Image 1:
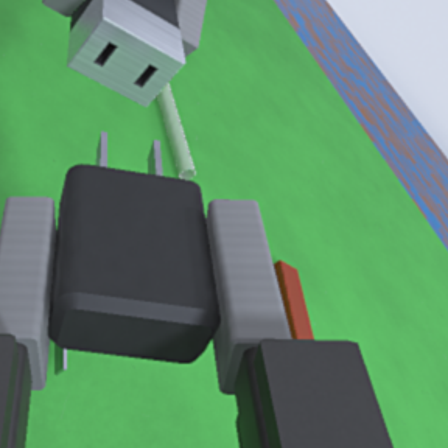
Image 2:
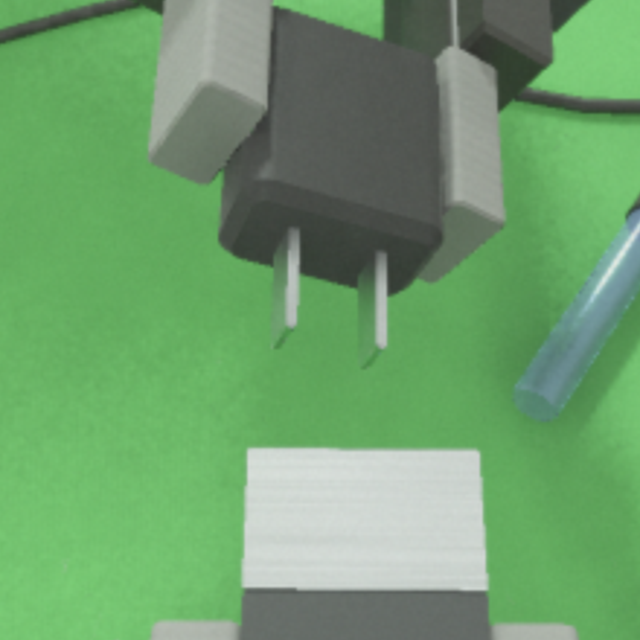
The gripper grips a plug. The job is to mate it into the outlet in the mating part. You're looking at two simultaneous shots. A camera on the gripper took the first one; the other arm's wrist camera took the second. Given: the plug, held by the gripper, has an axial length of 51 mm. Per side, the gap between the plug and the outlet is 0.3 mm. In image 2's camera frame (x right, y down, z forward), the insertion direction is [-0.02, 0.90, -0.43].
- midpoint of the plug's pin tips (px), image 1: (127, 144)
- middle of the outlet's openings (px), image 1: (125, 65)
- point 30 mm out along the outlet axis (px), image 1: (129, 141)
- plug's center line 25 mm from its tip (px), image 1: (129, 223)
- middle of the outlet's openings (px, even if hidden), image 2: (360, 483)
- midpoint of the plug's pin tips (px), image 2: (327, 348)
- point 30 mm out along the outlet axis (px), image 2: (358, 279)
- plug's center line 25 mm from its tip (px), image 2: (331, 200)
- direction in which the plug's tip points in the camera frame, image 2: [-0.03, 0.90, -0.43]
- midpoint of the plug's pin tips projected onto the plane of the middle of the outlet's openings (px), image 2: (327, 505)
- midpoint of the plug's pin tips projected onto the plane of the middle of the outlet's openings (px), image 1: (125, 87)
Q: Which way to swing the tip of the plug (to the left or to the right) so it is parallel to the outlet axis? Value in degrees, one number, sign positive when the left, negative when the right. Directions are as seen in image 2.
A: -1
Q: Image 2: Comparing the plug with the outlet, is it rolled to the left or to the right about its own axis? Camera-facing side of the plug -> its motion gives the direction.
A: right
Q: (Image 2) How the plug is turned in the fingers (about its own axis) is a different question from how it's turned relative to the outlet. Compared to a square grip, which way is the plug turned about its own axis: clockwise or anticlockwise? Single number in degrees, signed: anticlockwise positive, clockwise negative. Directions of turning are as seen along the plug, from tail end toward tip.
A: -11
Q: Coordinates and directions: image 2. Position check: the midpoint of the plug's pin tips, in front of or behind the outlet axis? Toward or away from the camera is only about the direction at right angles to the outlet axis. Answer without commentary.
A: behind
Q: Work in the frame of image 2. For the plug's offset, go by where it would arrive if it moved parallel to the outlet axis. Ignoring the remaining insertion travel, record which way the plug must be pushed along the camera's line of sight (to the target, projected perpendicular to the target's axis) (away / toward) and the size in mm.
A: Toward, 5.9 mm
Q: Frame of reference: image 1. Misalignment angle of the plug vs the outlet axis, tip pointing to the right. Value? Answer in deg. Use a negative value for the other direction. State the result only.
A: 0
